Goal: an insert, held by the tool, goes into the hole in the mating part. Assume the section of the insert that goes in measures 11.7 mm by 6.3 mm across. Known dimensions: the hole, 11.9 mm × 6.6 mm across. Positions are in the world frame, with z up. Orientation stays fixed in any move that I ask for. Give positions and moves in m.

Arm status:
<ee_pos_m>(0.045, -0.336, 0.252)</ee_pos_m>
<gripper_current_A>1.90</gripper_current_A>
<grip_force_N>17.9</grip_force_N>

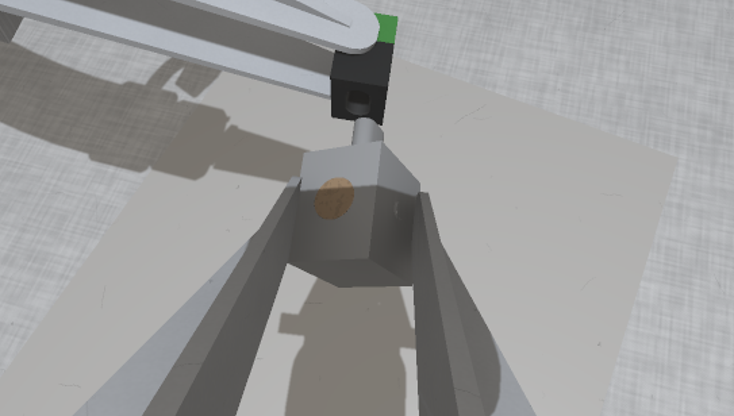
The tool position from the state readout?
(0.045, -0.336, 0.252)
